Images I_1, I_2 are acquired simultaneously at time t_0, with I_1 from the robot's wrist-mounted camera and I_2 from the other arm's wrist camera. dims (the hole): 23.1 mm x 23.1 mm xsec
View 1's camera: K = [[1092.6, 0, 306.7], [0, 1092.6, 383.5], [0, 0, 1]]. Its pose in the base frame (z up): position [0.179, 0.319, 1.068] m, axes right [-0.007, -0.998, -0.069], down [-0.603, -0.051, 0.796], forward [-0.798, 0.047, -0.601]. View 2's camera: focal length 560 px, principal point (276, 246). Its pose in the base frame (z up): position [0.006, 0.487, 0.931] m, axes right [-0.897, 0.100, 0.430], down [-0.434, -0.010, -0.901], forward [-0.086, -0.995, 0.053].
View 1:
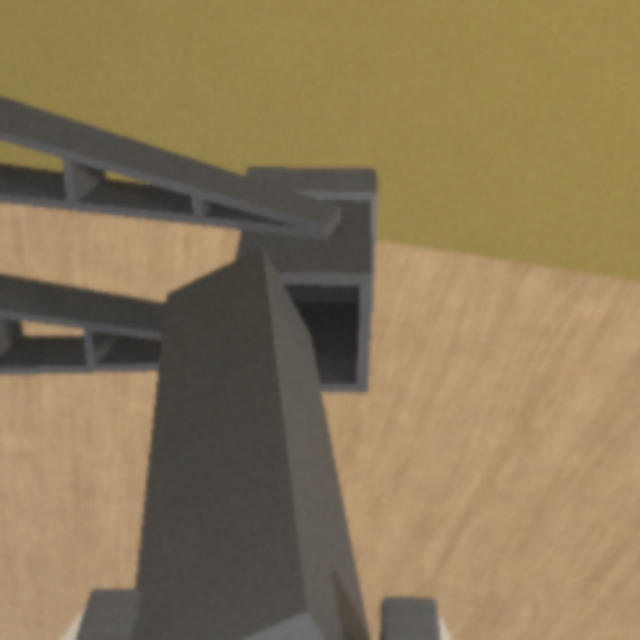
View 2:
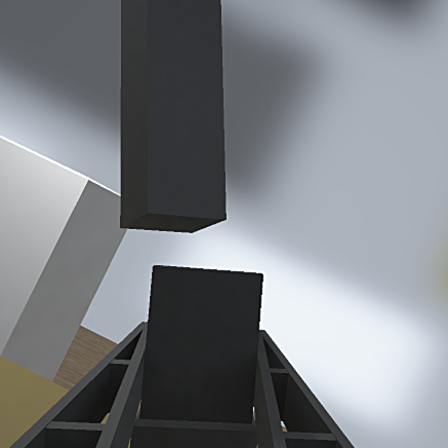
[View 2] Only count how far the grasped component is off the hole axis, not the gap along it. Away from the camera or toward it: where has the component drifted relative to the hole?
Toward it
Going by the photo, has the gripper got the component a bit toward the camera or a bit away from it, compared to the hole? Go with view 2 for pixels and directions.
A bit toward the camera, 11.3 mm.
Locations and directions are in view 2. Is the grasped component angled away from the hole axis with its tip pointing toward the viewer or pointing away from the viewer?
toward
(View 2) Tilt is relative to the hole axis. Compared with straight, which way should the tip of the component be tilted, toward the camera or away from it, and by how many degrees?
Away from the camera, 7°
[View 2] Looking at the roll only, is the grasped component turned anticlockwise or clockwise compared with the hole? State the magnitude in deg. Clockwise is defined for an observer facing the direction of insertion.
anticlockwise, 26 degrees
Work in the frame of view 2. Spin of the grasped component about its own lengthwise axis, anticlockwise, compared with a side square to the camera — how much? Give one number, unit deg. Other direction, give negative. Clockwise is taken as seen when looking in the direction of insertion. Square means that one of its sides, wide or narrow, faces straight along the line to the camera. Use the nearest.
23
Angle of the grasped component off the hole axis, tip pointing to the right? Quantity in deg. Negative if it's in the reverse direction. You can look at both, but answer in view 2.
6
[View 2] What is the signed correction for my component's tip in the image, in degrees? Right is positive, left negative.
-6°
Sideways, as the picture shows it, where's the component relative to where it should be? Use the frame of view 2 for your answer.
Too far left
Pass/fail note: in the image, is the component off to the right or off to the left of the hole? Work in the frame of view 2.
Off to the left
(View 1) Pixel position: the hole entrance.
(302, 335)
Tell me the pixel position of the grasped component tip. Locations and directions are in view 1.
(239, 314)
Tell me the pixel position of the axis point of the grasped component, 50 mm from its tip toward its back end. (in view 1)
(246, 441)
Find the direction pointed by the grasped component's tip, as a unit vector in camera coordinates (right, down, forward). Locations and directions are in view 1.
[-0.08, -0.44, 0.90]
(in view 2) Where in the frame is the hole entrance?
(208, 268)
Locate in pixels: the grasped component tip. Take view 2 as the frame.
(172, 224)
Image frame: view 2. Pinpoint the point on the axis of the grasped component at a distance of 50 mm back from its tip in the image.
(170, 40)
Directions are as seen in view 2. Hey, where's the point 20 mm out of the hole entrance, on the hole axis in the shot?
(214, 197)
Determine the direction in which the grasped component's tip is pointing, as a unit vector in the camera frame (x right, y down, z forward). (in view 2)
[0.04, 0.99, -0.15]
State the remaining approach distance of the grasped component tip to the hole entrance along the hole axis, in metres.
0.0107 m
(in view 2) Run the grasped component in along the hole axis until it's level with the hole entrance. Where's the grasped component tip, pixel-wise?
(168, 265)
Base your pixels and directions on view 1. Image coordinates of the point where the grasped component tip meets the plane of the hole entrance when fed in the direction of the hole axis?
(244, 289)
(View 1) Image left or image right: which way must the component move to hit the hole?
Image right
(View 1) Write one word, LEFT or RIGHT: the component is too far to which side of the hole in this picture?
LEFT
